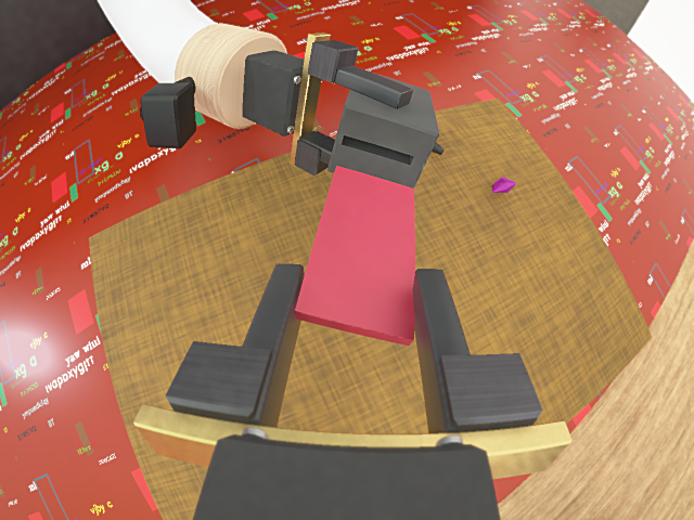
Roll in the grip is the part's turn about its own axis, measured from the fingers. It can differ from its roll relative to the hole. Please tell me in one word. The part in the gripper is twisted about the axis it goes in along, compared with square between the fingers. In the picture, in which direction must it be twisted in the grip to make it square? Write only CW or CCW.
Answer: CCW
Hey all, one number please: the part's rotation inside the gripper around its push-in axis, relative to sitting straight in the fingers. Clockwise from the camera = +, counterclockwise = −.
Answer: 14°
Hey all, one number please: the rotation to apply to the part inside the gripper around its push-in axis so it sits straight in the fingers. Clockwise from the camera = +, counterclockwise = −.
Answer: -14°
